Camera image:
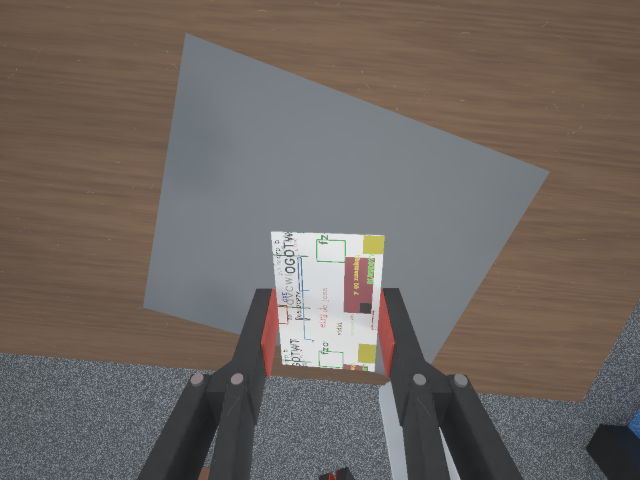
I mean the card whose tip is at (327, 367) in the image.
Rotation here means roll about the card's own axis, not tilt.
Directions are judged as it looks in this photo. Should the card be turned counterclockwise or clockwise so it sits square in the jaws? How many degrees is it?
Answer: 6° counterclockwise

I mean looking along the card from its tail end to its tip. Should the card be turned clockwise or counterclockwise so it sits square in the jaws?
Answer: counterclockwise

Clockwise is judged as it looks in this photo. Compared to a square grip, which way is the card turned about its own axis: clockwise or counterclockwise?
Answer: clockwise
